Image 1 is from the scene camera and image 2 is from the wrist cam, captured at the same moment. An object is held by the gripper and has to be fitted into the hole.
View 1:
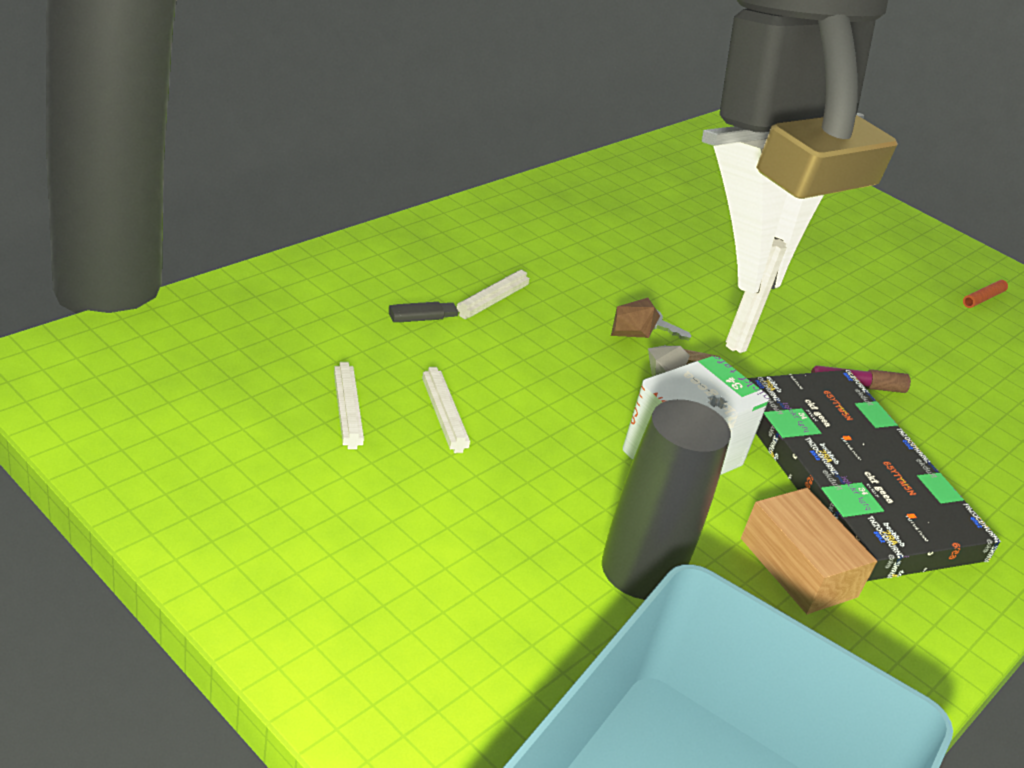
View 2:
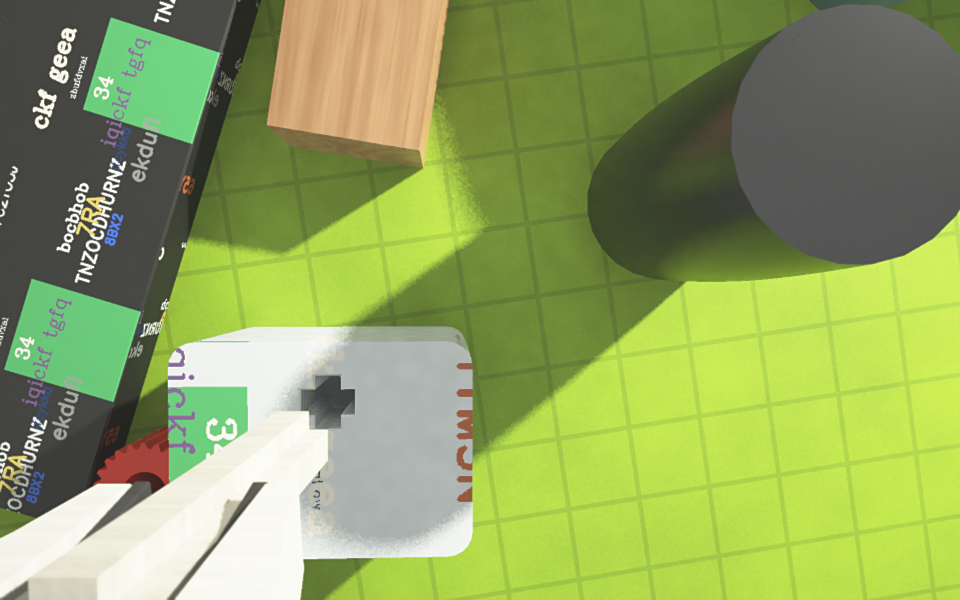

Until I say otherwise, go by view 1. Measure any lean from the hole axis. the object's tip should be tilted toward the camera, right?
no

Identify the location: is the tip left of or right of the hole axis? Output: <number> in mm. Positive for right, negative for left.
-0.6

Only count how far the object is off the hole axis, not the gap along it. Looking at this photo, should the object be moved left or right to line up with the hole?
It should be moved right.

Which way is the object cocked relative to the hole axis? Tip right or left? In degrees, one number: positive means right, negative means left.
-1.4

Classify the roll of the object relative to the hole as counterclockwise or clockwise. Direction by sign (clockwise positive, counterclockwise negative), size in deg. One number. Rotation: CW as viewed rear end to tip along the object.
0.0
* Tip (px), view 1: [735, 346]
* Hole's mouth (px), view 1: [717, 401]
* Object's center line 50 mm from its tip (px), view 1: [766, 268]
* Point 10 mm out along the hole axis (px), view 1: [722, 387]
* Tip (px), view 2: [293, 445]
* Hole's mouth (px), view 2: [327, 402]
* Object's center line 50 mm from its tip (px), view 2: [158, 566]
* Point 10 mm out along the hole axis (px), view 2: [319, 410]
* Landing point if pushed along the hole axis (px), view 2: [331, 403]
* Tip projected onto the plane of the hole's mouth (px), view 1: [716, 401]

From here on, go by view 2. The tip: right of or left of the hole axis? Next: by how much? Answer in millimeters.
Right, 0.7 mm

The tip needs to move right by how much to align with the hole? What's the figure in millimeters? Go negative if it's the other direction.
-0.7

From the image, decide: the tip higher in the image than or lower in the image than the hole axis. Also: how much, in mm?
Lower, 0.3 mm

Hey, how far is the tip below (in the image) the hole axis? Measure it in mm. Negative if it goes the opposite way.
0.3
